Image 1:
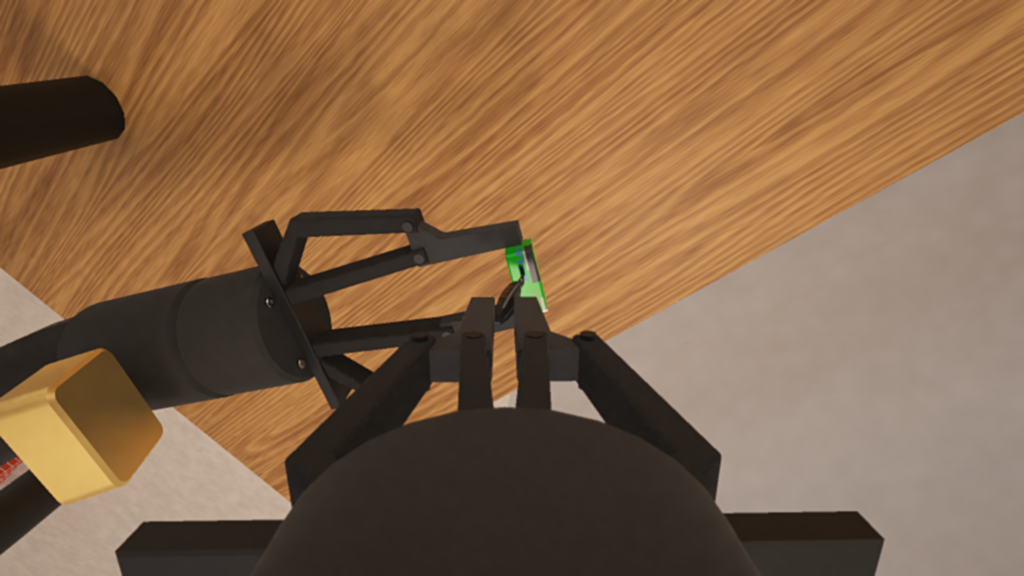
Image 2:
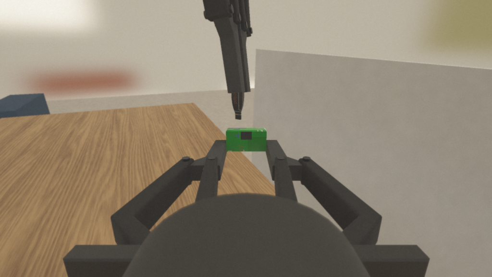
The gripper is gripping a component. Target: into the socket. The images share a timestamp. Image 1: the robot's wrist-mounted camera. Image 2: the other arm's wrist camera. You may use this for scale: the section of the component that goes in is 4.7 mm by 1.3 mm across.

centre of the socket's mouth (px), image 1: (521, 270)
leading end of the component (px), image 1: (522, 279)
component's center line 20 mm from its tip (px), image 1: (507, 303)
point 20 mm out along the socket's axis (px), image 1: (523, 289)
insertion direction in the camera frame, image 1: [-0.01, -0.40, 0.92]
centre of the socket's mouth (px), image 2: (236, 129)
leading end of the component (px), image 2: (238, 119)
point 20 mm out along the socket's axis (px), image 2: (236, 102)
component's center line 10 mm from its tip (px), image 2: (238, 106)
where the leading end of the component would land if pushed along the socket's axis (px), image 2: (238, 129)
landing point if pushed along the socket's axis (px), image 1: (522, 272)
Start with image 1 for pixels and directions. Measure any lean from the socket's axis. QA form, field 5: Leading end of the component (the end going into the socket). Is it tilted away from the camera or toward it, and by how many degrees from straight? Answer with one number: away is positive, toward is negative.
-4°
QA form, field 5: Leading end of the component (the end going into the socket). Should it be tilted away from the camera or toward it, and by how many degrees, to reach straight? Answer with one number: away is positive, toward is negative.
4°
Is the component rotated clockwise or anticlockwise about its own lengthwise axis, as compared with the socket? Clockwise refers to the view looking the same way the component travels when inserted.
clockwise
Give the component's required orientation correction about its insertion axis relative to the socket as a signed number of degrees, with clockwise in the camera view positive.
-15°
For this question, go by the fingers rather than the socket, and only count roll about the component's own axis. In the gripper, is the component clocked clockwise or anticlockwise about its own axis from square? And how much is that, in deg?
0°
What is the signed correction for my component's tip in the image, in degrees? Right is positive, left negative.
-19°
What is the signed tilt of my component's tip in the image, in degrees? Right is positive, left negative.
19°
